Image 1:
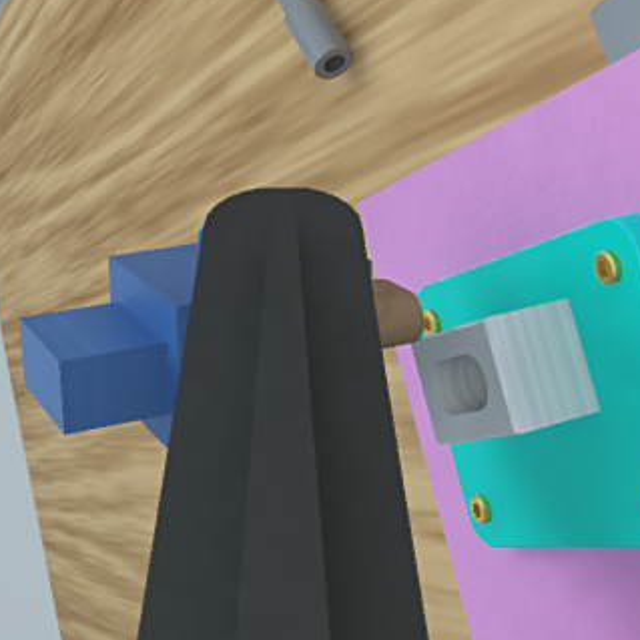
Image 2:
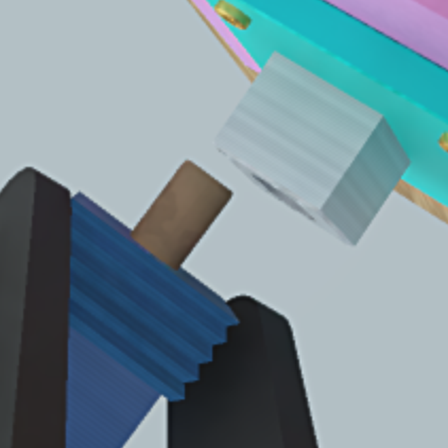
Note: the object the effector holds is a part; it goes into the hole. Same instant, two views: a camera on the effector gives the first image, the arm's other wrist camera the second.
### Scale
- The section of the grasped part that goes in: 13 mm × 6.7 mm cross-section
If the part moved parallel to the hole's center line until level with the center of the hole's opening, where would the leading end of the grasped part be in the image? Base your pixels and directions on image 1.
x=414, y=306
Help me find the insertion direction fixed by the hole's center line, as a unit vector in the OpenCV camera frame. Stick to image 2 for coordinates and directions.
[0.57, -0.82, 0.06]
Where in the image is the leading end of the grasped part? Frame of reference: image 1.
x=400, y=309
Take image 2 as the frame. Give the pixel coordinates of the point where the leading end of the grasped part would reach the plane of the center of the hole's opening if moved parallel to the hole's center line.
x=220, y=160
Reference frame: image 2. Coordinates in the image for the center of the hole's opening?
x=284, y=198
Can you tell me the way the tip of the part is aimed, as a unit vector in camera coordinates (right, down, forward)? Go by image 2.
[0.60, -0.80, 0.04]
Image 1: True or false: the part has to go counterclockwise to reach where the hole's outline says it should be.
True.
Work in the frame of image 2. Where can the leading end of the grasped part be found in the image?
x=209, y=175
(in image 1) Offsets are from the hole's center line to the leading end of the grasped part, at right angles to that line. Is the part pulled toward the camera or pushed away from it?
pushed
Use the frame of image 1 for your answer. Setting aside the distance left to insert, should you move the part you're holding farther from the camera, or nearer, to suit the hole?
Nearer
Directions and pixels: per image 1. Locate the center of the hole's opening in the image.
x=459, y=385
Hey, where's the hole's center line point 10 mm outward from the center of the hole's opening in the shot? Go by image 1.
x=388, y=403
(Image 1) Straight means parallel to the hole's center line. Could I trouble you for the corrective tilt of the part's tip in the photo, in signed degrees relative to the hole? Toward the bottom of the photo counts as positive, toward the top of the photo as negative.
-3°
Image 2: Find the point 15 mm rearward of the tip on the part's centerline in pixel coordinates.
x=132, y=279
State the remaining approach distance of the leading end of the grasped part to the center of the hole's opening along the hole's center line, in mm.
2.2 mm
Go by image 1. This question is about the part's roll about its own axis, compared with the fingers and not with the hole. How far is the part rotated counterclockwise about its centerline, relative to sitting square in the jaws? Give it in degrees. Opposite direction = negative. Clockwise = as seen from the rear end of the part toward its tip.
17
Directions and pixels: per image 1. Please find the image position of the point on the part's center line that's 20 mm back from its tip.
x=256, y=335
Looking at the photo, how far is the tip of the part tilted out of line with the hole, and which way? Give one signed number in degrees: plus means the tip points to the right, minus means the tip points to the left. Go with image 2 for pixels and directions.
2°
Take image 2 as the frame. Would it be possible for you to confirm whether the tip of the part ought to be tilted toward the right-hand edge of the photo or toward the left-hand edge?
It ought to be tilted toward the left-hand edge.
